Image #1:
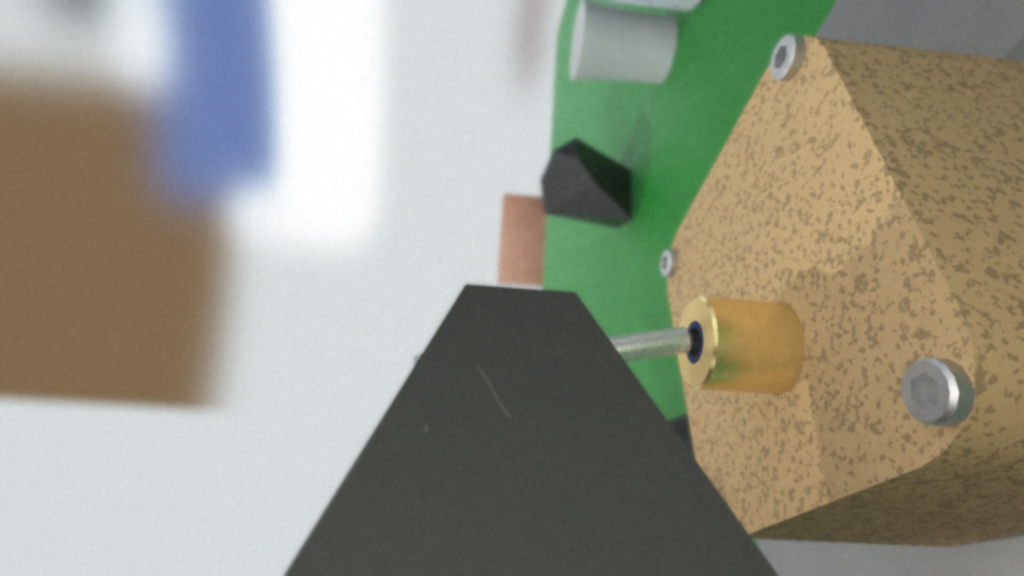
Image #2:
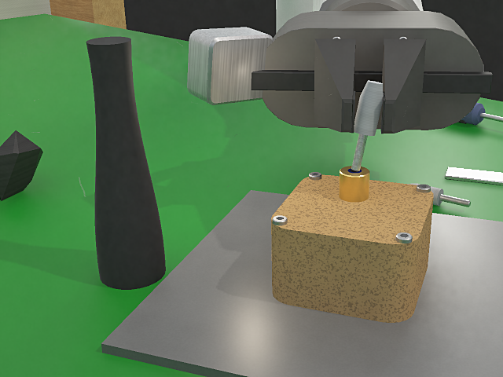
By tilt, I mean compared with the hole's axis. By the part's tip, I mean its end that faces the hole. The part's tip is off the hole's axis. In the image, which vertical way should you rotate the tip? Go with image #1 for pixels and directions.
Down
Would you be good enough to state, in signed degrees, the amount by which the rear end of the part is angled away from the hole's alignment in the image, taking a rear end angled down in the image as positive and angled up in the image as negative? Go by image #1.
+12°
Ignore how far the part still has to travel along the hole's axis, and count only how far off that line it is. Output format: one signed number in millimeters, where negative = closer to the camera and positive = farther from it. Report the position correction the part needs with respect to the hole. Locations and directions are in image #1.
-0.8
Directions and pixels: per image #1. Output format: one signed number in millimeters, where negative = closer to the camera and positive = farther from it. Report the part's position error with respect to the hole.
0.8
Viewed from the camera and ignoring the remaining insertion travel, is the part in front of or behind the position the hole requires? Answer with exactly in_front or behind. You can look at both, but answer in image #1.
behind
